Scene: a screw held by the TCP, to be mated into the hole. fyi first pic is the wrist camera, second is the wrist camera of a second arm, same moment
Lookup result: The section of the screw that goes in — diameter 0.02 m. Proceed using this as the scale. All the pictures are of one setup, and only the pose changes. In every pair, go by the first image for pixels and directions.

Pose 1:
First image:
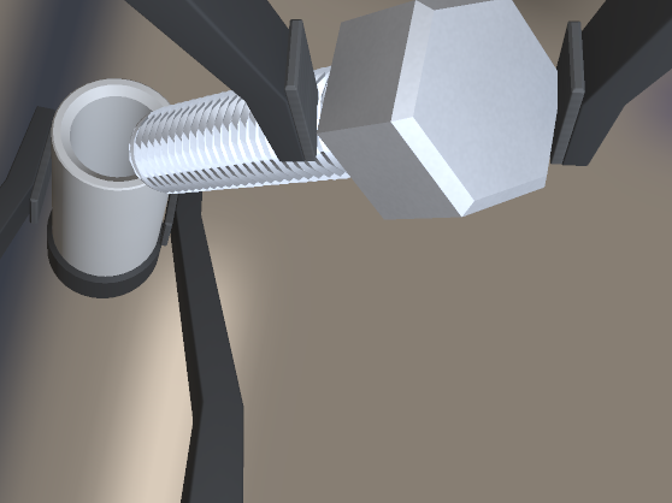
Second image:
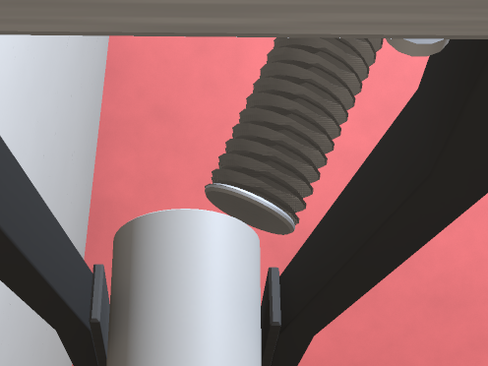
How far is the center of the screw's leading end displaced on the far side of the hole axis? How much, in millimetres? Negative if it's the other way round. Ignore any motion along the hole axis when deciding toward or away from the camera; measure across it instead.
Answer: -5
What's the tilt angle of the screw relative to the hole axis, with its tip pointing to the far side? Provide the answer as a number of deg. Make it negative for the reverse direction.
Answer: 17
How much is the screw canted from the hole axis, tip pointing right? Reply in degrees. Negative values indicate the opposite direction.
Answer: -23
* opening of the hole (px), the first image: (117, 132)
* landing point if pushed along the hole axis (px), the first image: (166, 159)

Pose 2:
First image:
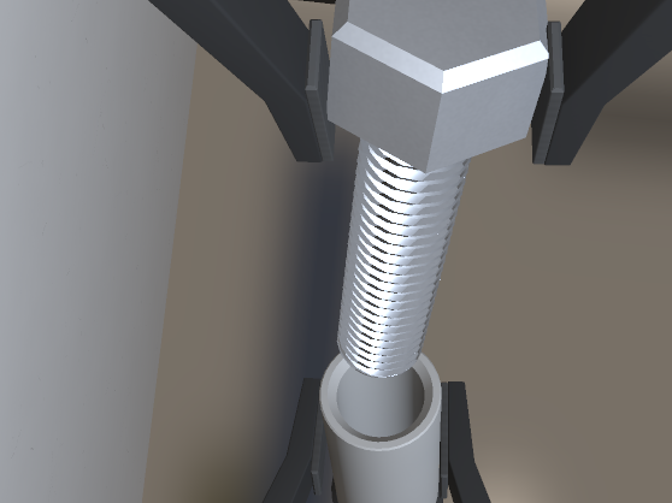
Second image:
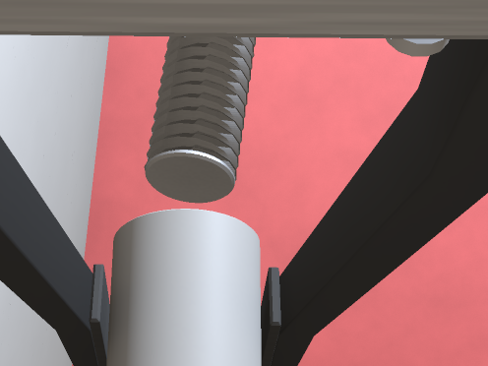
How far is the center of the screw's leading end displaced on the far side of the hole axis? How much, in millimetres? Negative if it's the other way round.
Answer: 4
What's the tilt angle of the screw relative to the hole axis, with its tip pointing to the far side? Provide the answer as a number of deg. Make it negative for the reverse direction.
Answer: 1
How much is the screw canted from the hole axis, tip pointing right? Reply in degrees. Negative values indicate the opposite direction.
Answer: -7
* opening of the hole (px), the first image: (380, 391)
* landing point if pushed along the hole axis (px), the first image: (382, 374)
